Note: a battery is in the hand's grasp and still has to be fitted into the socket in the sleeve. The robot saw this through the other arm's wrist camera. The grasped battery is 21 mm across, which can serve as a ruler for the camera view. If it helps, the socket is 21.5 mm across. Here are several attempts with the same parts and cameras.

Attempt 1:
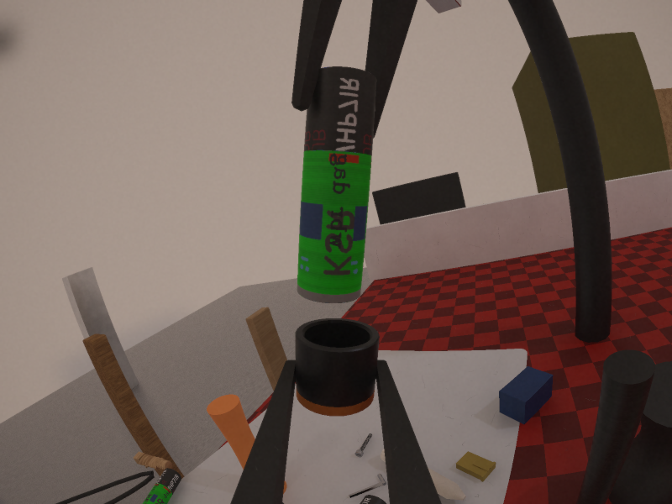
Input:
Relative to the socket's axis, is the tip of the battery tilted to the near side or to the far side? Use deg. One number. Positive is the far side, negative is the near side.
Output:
3.7
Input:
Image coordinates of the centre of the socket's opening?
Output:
(337, 332)
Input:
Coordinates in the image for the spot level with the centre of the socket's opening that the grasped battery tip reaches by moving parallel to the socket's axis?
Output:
(327, 326)

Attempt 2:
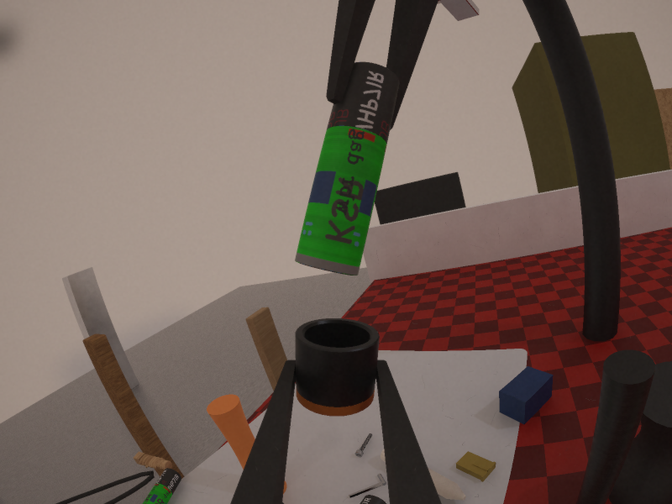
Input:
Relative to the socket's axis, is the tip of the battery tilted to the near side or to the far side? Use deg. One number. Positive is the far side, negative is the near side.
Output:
-8.7
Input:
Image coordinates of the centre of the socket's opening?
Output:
(337, 332)
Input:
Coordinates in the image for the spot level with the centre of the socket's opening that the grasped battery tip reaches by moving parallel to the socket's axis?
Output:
(324, 326)

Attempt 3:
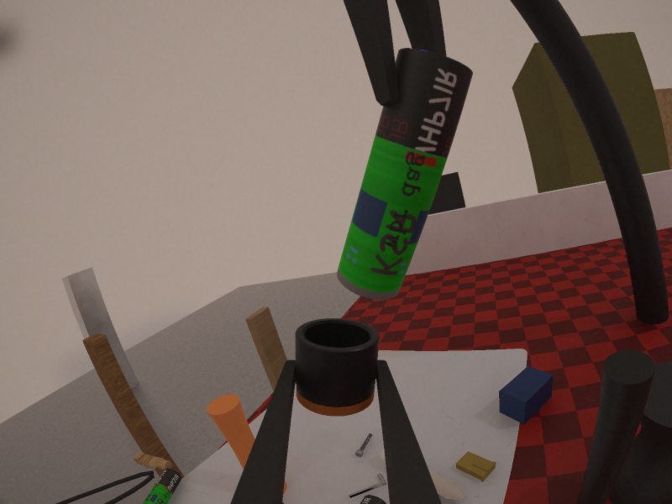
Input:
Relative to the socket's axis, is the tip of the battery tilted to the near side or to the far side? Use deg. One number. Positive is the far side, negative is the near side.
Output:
16.4
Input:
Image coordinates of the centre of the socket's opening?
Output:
(337, 332)
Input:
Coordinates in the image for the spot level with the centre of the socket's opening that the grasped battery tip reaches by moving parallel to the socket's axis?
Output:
(365, 329)

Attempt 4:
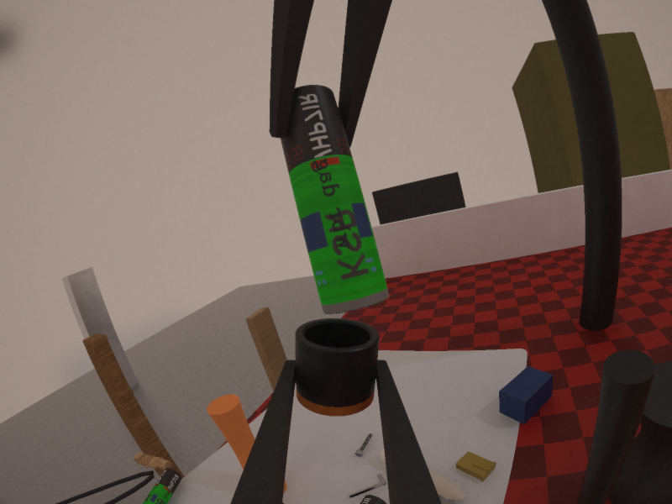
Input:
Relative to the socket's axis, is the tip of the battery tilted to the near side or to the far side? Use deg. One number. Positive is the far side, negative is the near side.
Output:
-10.4
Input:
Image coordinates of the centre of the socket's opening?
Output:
(337, 332)
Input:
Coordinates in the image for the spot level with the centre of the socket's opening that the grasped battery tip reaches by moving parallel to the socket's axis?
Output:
(354, 336)

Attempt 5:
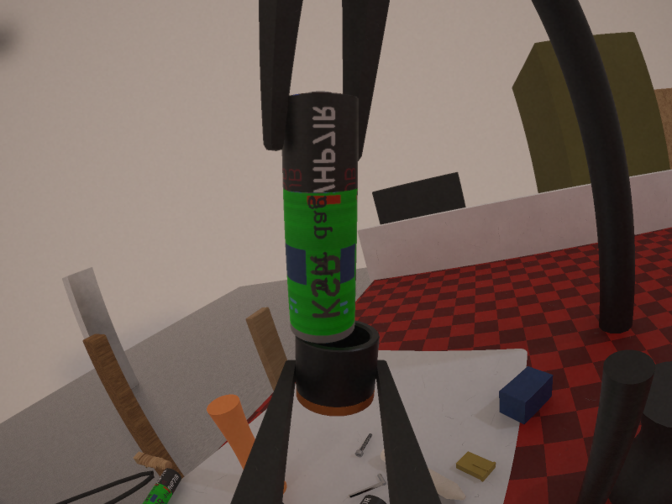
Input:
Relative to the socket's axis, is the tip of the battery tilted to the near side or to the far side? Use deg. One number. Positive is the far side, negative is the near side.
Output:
10.0
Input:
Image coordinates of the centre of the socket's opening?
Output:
(337, 332)
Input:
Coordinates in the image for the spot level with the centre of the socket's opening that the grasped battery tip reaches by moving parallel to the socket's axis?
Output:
(322, 331)
